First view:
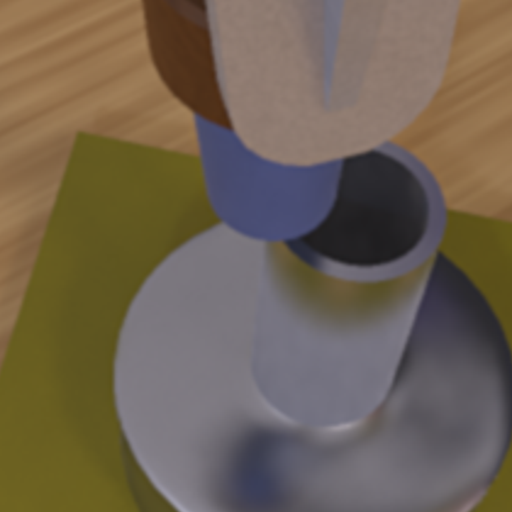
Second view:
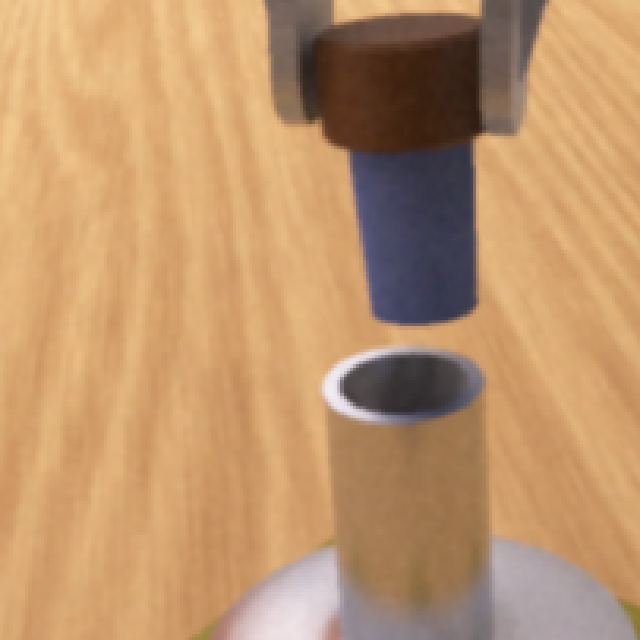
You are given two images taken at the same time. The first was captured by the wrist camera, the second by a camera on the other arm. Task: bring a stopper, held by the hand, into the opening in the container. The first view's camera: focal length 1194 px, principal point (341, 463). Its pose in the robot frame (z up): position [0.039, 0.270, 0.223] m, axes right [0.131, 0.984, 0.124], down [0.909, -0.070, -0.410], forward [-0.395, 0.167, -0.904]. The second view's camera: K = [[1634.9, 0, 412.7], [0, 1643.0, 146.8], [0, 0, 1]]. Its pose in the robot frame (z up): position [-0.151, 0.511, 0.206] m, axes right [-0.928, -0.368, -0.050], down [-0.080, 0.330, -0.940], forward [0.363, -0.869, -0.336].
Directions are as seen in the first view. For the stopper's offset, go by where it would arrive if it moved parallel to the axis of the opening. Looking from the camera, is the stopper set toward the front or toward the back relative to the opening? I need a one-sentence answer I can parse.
It is set toward the front.
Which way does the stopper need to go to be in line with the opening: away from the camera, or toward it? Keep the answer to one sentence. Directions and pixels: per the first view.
It needs to go away from the camera.
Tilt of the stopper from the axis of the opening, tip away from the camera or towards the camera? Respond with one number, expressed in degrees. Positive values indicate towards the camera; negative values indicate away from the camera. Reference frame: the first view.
-5
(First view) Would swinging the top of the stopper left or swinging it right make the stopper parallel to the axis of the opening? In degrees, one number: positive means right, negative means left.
3
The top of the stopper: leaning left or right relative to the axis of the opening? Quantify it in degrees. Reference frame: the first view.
Left, 3°
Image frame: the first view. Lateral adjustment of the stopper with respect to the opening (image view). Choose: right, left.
Right
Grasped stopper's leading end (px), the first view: (271, 184)
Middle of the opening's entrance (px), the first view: (358, 205)
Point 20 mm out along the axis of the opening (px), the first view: (379, 109)
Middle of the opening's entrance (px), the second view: (403, 382)
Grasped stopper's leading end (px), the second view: (424, 306)
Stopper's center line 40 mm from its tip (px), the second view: (403, 63)
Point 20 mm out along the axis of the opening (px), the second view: (397, 264)
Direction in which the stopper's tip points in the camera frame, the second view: [0.08, 0.97, 0.25]
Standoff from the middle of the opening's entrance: 7 mm
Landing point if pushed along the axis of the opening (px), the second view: (426, 345)
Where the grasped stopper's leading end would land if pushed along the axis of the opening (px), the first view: (268, 215)
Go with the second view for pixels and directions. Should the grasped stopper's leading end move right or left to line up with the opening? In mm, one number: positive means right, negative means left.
-4
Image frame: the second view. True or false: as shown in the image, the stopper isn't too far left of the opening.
True
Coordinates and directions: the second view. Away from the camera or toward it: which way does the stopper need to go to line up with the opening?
toward
